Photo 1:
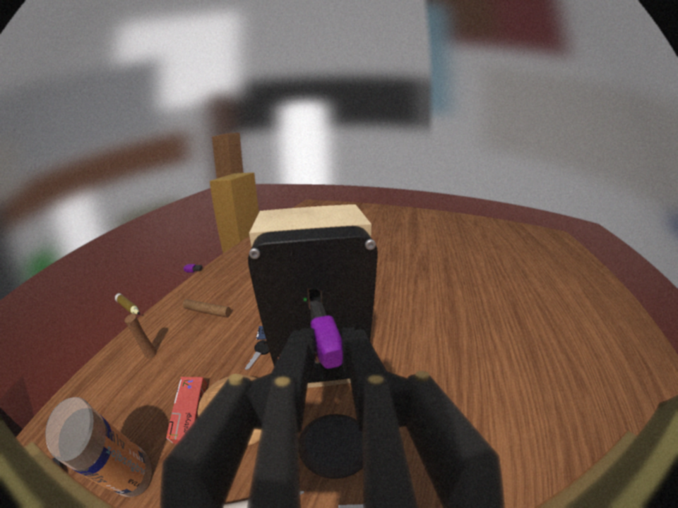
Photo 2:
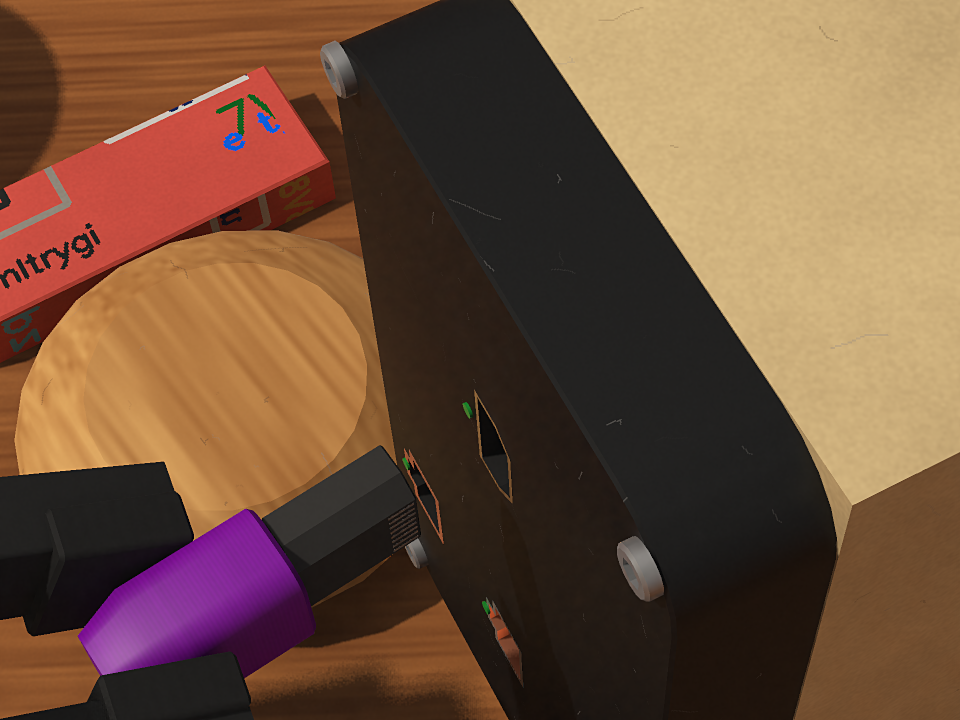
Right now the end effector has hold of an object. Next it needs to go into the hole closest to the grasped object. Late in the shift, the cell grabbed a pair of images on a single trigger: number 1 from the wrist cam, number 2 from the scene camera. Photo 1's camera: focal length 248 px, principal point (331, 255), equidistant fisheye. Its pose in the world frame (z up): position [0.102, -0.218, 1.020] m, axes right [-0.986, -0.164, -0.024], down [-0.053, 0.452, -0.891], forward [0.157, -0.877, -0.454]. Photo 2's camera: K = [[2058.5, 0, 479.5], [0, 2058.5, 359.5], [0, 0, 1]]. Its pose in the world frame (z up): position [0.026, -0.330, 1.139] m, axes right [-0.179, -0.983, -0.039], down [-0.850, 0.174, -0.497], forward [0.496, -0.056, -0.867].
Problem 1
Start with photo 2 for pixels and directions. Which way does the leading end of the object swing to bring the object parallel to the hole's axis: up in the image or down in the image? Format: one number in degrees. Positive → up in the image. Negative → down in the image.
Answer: -7

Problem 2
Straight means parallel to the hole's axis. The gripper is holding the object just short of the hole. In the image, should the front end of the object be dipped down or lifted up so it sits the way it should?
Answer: down

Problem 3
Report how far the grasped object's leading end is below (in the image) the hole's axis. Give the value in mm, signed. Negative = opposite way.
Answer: 0

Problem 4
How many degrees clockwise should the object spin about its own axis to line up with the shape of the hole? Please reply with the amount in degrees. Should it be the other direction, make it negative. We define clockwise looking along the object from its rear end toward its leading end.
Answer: -1

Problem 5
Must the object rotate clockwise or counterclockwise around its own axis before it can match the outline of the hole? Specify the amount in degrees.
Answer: counterclockwise, 1°

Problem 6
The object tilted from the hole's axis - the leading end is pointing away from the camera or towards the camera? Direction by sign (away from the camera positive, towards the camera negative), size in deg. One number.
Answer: 3

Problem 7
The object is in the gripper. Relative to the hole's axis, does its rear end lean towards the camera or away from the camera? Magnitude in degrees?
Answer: towards, 3°

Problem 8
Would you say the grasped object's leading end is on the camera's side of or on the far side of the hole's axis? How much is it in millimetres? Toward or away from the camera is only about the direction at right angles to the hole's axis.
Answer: 0 mm

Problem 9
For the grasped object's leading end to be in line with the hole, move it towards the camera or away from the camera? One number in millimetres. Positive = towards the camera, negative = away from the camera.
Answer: 0

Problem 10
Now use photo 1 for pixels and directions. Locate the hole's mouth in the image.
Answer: (315, 298)

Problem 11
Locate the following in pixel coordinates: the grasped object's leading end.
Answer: (316, 310)

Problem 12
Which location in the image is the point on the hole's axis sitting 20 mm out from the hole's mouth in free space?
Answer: (317, 318)

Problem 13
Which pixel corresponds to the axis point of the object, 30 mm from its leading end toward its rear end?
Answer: (328, 345)

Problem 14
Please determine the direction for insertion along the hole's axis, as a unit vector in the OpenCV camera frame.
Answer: [-0.13, -0.45, 0.89]

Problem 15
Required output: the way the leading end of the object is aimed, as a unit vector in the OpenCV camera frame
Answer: [-0.25, -0.44, 0.86]

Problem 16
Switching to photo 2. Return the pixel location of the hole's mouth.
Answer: (494, 452)

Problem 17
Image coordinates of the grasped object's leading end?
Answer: (402, 494)

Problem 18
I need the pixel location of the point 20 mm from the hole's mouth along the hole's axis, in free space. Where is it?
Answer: (340, 525)

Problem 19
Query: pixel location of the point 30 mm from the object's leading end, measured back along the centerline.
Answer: (181, 634)

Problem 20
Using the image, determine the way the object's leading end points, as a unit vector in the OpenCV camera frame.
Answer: [0.82, -0.51, 0.25]

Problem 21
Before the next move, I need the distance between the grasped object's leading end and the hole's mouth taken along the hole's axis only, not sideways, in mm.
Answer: 12 mm

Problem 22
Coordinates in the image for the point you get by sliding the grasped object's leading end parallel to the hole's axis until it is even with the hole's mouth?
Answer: (493, 451)

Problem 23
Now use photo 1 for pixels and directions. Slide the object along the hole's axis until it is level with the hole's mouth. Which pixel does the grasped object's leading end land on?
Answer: (314, 298)
